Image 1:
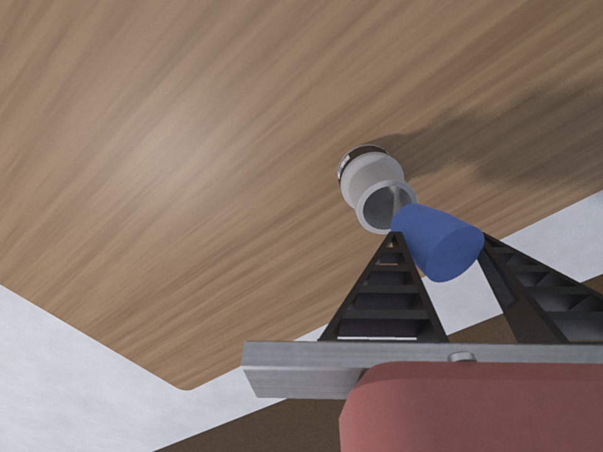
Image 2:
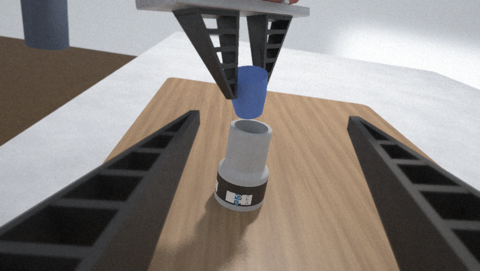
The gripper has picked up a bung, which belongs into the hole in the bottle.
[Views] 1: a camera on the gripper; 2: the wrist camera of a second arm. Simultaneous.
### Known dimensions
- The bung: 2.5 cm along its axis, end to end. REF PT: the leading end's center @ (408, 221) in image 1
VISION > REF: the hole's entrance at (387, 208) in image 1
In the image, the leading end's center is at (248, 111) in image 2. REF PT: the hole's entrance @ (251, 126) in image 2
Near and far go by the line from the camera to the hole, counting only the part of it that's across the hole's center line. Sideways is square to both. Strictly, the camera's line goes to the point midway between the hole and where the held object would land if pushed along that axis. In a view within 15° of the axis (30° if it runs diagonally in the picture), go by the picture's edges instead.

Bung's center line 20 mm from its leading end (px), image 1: (444, 248)
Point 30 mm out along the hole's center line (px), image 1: (410, 246)
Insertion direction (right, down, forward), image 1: [0.02, -0.49, 0.87]
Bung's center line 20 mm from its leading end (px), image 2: (247, 81)
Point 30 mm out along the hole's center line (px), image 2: (259, 80)
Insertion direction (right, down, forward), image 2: [-0.15, 0.91, 0.40]
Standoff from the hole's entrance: 11.1 mm
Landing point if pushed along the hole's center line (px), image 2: (245, 128)
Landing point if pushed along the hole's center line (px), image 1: (399, 209)
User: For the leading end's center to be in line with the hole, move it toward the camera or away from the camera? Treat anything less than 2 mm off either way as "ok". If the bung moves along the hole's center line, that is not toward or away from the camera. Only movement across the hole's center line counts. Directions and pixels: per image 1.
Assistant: Toward
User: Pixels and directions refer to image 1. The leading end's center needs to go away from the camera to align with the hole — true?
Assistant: No
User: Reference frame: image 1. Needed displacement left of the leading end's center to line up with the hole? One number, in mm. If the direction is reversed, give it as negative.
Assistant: 4.3
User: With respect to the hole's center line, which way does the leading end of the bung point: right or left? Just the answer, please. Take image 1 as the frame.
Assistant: Left
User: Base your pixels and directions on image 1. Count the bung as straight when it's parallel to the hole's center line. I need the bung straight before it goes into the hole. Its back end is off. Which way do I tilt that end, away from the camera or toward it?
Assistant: Toward the camera.
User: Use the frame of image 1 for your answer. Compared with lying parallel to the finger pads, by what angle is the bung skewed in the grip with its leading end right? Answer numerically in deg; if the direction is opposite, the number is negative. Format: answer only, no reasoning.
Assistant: -18.2
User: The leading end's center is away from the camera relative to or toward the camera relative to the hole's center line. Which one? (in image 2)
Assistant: Toward
